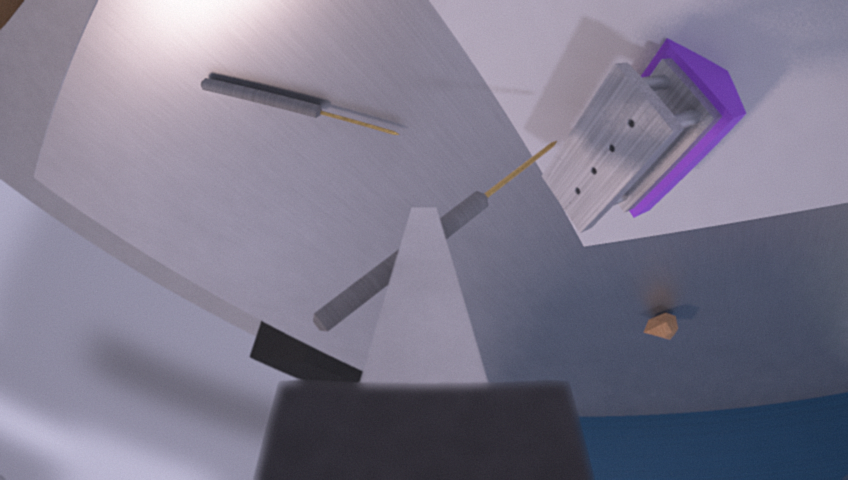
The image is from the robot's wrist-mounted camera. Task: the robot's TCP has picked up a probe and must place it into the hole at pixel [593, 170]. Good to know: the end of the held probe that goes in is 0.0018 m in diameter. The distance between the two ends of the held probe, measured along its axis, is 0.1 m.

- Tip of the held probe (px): (557, 141)
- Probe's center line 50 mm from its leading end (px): (455, 219)
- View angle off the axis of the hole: 45°
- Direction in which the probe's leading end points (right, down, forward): [0.74, -0.57, 0.35]
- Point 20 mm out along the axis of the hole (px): (550, 186)
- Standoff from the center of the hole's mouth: 1.5 mm
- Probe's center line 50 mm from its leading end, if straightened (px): (432, 176)
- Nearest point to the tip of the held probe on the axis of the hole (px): (590, 171)
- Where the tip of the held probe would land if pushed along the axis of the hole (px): (560, 140)
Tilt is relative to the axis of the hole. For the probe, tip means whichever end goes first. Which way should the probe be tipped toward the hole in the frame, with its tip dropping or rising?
dropping
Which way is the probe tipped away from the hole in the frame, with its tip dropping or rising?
rising
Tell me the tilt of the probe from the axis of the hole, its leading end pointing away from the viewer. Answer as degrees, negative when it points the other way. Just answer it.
2
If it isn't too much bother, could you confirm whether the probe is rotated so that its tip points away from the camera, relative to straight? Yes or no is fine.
Yes
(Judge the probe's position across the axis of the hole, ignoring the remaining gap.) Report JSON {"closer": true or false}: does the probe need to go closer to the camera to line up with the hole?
{"closer": true}
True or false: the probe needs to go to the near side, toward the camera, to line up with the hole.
True
